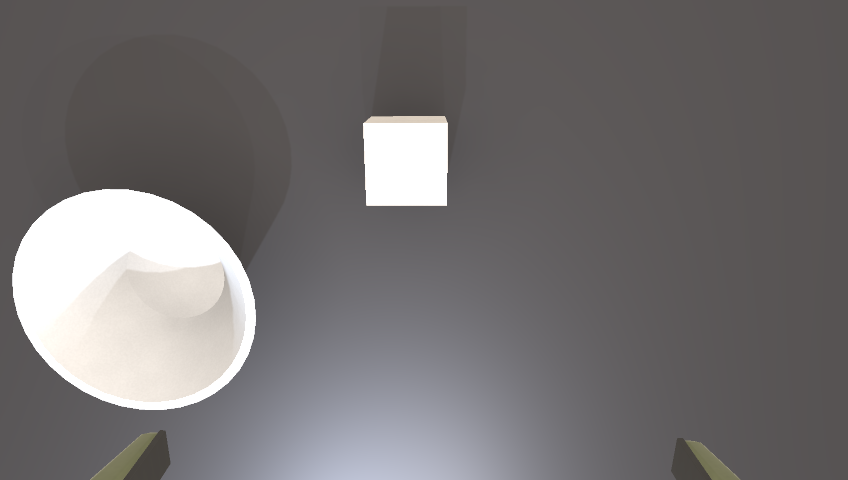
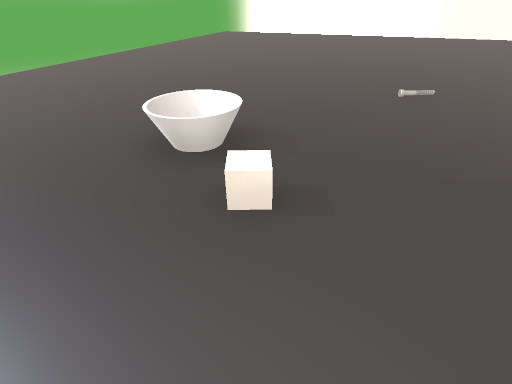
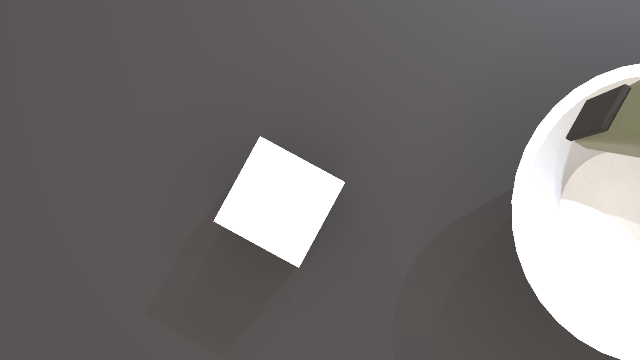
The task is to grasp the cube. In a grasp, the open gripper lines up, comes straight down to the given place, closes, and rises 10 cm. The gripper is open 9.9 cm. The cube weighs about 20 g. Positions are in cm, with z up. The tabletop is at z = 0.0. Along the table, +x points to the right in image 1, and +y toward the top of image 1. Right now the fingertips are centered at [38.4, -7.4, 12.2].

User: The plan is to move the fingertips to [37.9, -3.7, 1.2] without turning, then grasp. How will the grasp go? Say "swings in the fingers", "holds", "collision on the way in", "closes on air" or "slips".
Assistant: holds
